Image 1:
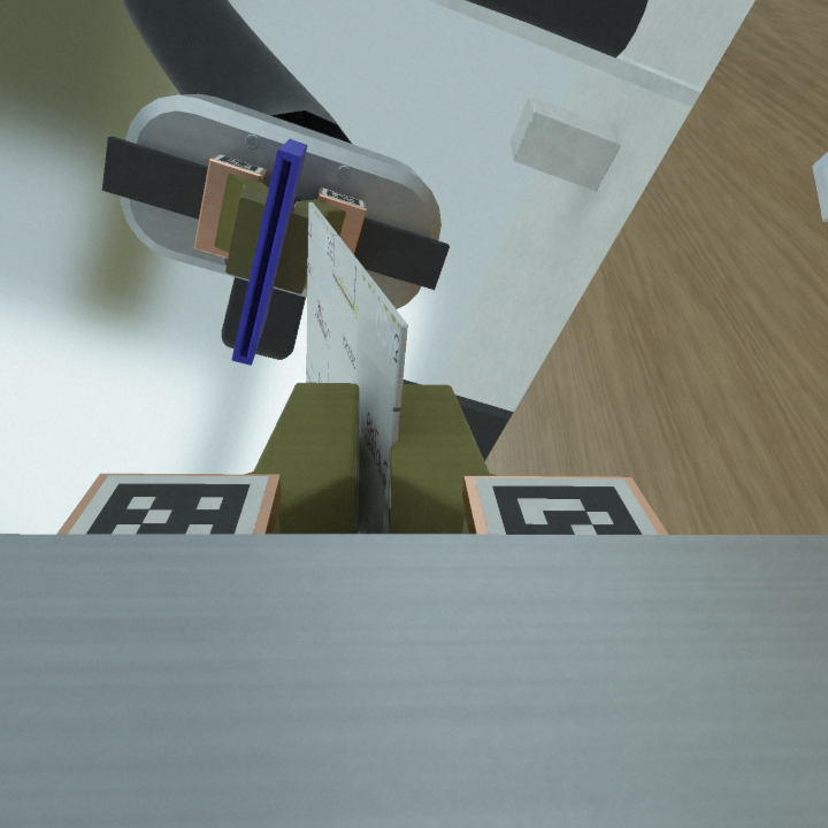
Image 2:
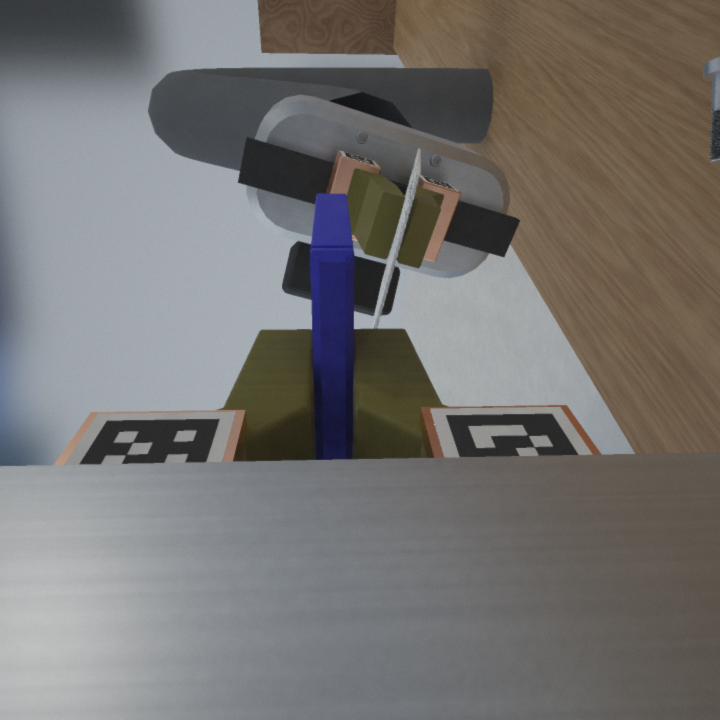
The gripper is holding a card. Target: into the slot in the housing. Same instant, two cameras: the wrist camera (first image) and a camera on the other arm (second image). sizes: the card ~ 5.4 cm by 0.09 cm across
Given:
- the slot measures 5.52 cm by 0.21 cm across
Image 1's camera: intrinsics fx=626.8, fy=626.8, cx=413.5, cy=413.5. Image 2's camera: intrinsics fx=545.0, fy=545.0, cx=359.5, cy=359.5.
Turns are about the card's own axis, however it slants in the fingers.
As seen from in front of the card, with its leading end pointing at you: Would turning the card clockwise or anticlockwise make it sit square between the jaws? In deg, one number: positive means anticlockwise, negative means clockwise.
-3

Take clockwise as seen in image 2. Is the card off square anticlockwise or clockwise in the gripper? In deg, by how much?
Anticlockwise, 3°

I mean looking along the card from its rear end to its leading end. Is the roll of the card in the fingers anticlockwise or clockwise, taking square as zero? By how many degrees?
Clockwise, 3°
